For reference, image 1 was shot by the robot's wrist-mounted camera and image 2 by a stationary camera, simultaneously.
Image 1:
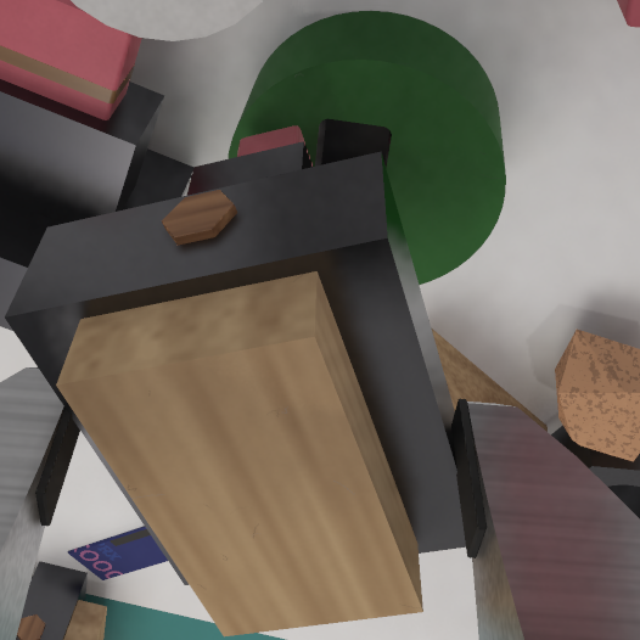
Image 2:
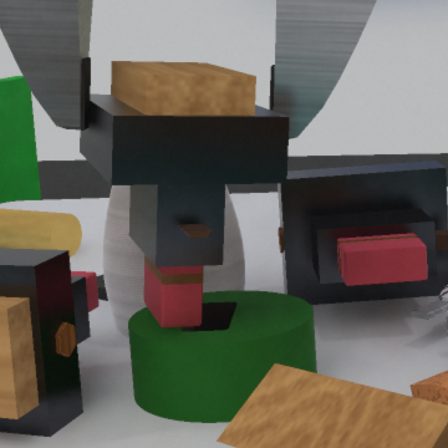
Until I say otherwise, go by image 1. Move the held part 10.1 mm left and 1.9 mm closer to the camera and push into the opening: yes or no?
No. That move goes the wrong way. Tilt the held part's back end 5.8° left, pivoting on its tip. Turn it 21.0° clockwise, as seen from its back end. Move the held part 10.1 mm right and 1.9 mm closer to the camera. Then guide it straight in.

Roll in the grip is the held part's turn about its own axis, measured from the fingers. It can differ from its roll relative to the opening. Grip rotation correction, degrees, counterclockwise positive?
-21.0°

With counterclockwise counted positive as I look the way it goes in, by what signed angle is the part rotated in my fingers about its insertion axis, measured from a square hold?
21.0°

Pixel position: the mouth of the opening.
(347, 186)

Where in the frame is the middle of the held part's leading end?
(290, 186)

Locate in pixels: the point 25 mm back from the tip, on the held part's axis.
(282, 277)

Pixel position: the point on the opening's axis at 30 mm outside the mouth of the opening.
(328, 298)

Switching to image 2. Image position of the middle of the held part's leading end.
(171, 314)

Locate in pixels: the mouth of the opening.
(210, 316)

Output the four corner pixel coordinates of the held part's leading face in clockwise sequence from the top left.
(144, 302), (180, 301), (200, 326), (161, 327)

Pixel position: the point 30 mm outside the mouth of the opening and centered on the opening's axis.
(202, 206)

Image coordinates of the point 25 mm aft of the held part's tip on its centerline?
(174, 222)

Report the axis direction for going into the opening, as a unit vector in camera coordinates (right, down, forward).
[0.07, 0.99, 0.12]

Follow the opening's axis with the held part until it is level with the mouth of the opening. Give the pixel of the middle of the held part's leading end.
(172, 318)

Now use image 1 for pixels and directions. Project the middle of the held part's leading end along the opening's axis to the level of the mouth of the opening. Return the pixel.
(291, 182)
